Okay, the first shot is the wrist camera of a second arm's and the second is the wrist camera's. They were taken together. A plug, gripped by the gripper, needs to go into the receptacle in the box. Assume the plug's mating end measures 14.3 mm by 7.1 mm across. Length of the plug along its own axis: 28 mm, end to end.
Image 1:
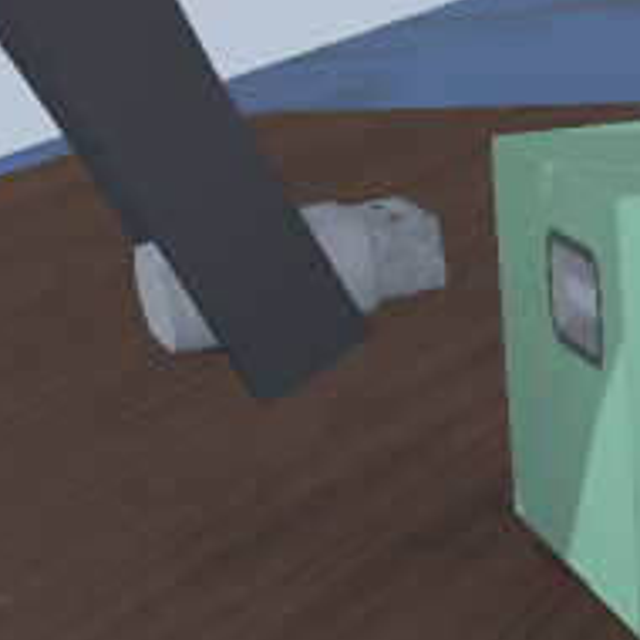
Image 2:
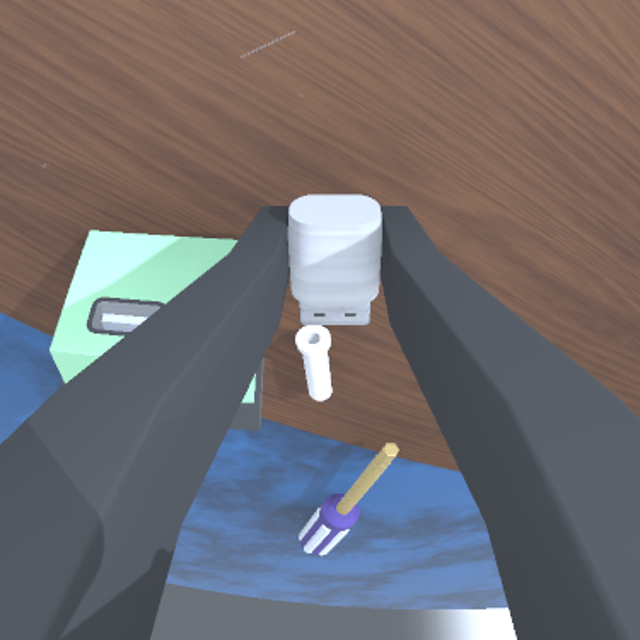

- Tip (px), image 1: (422, 240)
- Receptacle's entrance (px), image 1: (574, 296)
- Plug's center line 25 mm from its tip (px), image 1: (180, 292)
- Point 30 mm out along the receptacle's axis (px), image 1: (222, 334)
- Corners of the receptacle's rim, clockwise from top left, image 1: (549, 238), (595, 265), (600, 358), (554, 326)
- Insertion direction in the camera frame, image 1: [0.98, -0.10, 0.16]
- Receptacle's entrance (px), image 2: (126, 317)
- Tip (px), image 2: (335, 313)
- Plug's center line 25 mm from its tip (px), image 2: (334, 220)
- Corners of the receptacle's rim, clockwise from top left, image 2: (98, 300), (162, 306), (157, 334), (90, 328)
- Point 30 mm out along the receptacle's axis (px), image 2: (101, 217)
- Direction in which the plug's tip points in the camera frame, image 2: [0.00, 0.84, 0.55]
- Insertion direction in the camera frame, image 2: [-0.09, 0.78, 0.62]
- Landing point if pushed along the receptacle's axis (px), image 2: (333, 323)
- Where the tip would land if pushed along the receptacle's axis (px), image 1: (459, 236)
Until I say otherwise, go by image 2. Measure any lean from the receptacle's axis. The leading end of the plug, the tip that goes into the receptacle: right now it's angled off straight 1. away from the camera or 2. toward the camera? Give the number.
2
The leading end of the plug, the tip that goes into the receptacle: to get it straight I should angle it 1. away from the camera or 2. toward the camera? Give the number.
1
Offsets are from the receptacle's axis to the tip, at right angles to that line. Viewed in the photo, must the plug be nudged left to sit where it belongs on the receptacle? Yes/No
Yes
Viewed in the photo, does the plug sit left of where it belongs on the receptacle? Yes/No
No
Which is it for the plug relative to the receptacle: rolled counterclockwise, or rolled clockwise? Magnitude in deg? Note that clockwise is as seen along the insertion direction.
Clockwise, 2°
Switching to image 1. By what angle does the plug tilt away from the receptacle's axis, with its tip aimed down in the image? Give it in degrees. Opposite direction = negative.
-6
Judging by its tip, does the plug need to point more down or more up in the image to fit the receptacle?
down
